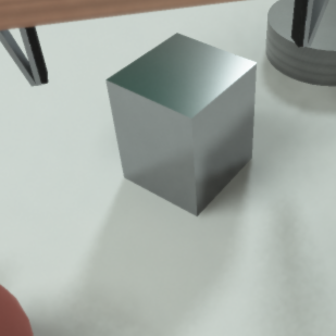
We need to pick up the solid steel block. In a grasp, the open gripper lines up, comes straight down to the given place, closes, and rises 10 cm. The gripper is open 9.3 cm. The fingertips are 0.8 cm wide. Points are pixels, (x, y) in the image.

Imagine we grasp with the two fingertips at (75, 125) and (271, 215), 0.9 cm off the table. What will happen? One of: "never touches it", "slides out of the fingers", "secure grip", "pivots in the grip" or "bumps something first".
secure grip
